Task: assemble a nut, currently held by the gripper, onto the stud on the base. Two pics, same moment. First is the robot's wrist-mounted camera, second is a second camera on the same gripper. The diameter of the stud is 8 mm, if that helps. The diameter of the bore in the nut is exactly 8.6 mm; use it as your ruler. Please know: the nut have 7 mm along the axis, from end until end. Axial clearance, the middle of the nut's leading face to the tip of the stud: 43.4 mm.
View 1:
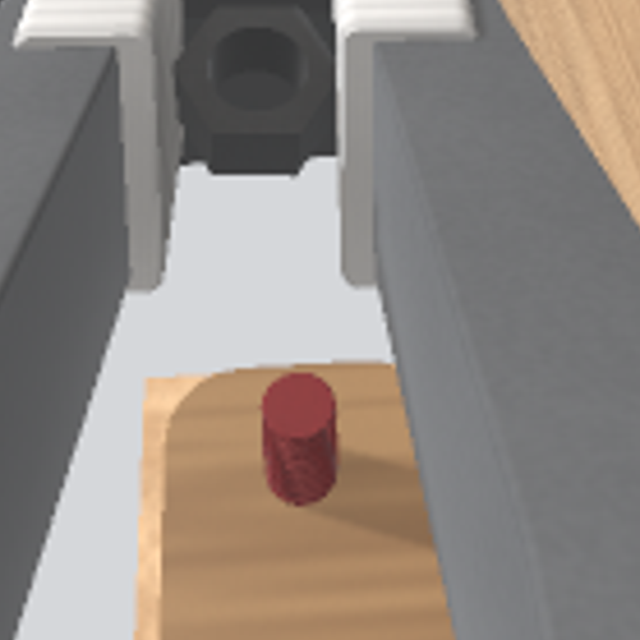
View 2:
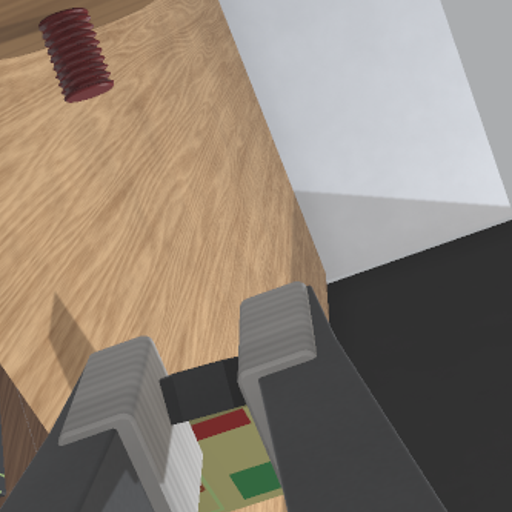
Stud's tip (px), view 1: (298, 404)
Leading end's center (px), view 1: (255, 112)
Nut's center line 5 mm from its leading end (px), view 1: (256, 80)
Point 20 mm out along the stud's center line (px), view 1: (294, 280)
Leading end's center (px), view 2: (205, 365)
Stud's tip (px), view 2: (89, 93)
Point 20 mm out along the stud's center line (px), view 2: (134, 221)
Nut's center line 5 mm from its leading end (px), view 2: (214, 399)
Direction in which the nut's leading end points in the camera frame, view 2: [-0.26, -0.94, 0.21]
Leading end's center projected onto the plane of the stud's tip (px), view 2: (107, 87)
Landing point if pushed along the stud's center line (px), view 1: (271, 404)
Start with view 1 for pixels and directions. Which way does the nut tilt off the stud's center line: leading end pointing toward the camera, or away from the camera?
Away
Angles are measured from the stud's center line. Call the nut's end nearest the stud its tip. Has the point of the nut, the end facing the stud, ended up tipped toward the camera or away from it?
Away from it
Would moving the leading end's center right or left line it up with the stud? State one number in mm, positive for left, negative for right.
-2.9
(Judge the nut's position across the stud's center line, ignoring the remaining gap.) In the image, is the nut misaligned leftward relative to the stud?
Yes
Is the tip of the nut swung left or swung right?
It's swung left.
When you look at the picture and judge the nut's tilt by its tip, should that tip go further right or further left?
The tip should go further right.
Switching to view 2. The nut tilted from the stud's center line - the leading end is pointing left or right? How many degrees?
5° right
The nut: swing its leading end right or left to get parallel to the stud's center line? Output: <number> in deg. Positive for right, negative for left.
-5
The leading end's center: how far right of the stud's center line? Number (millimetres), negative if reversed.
+2.8
